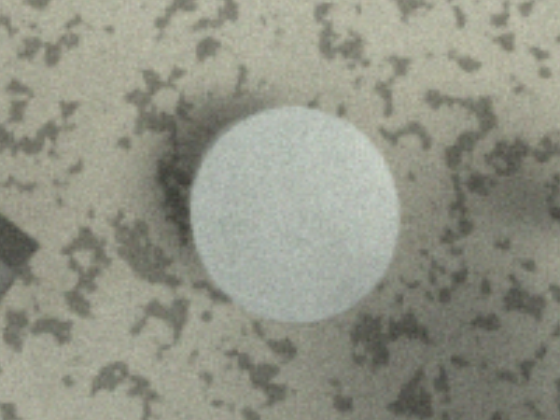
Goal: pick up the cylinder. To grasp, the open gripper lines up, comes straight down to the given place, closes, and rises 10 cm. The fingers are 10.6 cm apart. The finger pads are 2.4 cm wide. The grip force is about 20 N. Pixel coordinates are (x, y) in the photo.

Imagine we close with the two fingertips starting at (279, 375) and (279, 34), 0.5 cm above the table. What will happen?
It's held firmly, and lifts cleanly.
